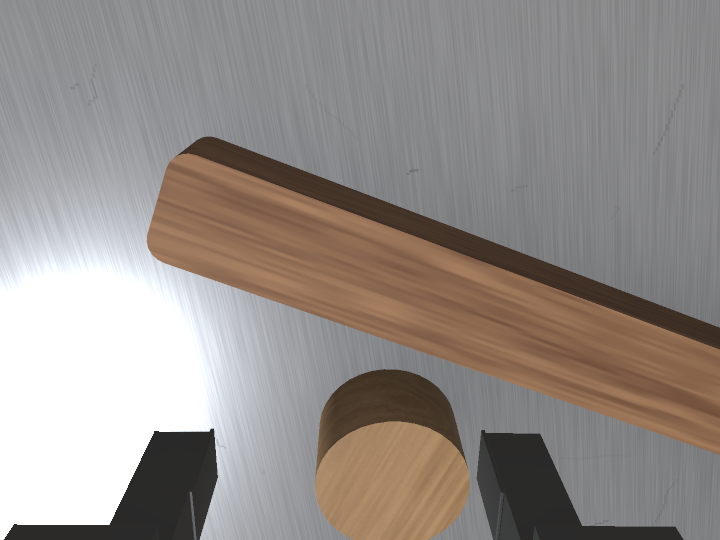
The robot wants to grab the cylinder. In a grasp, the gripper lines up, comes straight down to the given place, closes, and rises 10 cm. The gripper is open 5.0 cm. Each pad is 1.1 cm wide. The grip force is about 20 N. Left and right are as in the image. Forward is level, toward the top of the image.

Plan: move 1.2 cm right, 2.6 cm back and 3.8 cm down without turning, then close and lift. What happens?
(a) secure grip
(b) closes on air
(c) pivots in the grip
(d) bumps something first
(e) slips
a

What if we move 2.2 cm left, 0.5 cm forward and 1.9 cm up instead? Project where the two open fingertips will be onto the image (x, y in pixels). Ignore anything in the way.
(49, 505) and (363, 506)
